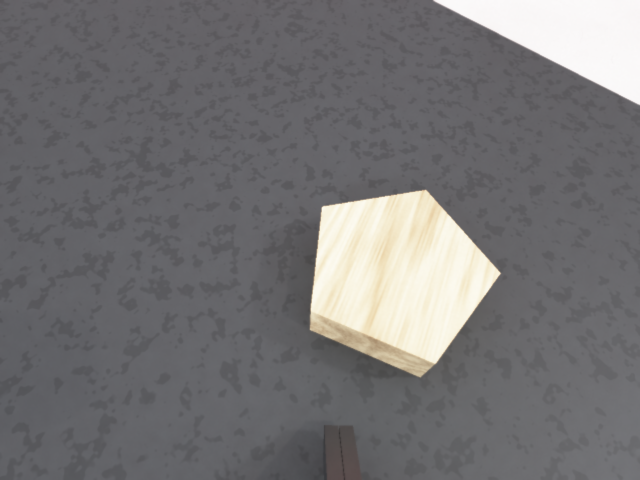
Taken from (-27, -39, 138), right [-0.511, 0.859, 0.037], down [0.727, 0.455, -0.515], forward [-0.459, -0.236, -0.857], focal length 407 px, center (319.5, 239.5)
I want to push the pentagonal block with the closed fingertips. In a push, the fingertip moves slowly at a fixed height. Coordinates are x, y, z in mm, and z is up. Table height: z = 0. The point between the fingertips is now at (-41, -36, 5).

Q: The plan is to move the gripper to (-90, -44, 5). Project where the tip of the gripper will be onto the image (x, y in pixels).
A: (383, 295)

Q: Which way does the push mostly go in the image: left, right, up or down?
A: up

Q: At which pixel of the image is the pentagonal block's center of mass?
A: (393, 274)

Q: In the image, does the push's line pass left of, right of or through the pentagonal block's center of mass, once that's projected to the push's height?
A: Through it

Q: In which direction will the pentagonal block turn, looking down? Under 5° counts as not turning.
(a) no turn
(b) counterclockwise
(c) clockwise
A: a

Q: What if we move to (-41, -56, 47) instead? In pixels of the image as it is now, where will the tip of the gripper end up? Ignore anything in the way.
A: (273, 369)
